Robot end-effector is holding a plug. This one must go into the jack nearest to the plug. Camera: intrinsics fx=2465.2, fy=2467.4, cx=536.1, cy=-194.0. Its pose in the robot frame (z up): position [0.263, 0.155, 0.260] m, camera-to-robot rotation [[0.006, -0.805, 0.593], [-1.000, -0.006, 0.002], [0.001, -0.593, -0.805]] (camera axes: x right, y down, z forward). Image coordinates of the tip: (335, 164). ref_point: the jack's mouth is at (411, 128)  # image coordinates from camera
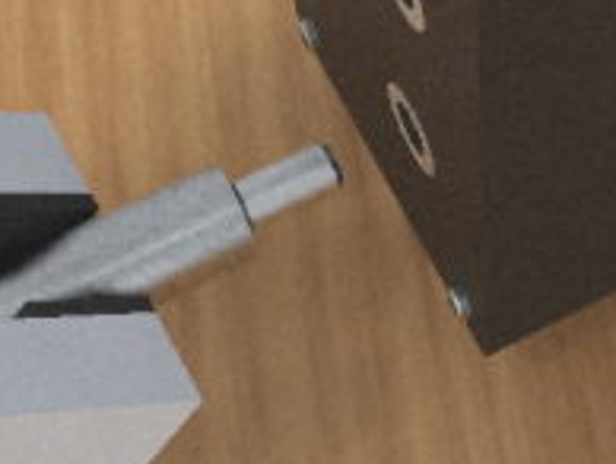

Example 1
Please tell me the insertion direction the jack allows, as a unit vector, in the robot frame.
[0.48, -0.88, 0.00]
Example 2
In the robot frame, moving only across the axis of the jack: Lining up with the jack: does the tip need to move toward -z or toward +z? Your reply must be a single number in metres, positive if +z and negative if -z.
0.0000
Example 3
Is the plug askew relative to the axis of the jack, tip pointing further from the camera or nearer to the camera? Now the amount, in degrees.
0.0°
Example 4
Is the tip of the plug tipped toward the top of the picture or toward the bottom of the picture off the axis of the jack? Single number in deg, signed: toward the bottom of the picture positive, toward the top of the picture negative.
0.0
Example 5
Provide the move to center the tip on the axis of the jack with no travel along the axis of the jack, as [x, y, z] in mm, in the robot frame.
[0.0, 0.0, 0.0]
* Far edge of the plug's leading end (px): (332, 165)
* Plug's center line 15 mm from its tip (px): (198, 227)
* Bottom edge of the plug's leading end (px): (343, 181)
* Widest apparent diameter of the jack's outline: 61 px
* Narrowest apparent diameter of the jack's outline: 11 px
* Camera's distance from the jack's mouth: 25.4 cm
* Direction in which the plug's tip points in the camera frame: [0.88, -0.38, 0.28]
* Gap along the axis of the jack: 0.0086 m
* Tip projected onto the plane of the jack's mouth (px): (411, 128)
